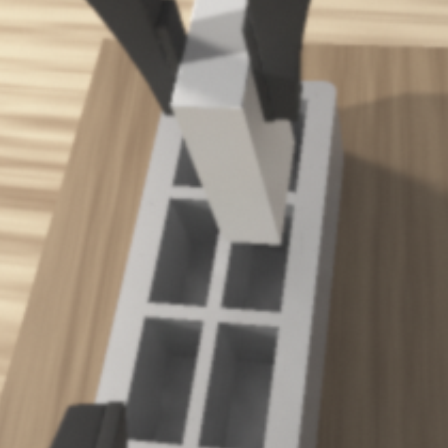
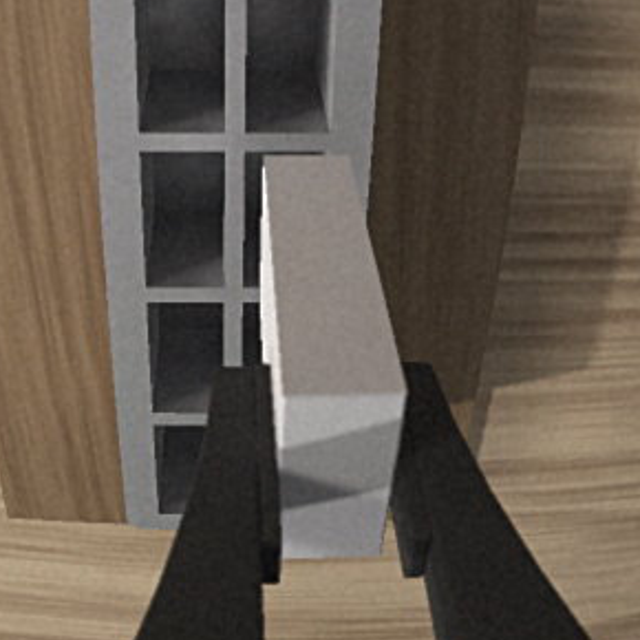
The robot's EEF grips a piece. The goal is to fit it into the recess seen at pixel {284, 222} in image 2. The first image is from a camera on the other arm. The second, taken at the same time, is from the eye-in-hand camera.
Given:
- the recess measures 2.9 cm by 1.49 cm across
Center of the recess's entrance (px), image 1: (258, 254)
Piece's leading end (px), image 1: (260, 191)
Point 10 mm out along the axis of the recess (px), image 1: (252, 237)
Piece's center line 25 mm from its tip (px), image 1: (244, 134)
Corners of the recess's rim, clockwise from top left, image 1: (237, 201), (294, 204), (281, 312), (220, 308)
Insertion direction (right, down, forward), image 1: [0.12, 0.55, 0.82]
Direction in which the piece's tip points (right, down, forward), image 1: [0.13, 0.56, 0.82]
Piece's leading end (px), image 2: (302, 230)
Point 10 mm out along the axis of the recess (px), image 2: (288, 252)
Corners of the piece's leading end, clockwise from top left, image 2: (263, 154), (348, 154), (338, 298), (259, 299)
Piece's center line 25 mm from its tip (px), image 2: (315, 323)
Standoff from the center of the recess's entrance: 17 mm
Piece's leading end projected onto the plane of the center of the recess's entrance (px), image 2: (295, 179)
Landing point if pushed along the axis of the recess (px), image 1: (269, 223)
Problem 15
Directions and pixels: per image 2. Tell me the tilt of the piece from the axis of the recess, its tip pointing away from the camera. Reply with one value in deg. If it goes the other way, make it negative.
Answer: +0.5
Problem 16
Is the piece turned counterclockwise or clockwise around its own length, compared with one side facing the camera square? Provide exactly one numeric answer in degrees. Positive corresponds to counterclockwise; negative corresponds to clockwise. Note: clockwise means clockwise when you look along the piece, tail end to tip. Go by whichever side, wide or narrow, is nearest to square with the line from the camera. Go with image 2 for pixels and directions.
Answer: -8.9
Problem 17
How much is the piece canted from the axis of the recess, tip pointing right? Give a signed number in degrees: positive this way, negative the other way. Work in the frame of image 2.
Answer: +0.2
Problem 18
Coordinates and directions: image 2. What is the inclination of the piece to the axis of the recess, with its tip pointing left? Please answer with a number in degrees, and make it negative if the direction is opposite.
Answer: -0.2
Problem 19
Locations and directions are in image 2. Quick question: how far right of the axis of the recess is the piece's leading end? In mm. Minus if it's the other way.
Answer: +3
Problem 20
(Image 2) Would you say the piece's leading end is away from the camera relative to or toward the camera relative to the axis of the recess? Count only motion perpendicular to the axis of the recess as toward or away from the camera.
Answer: Toward
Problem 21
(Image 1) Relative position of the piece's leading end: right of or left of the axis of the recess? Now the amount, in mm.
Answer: 5 mm right
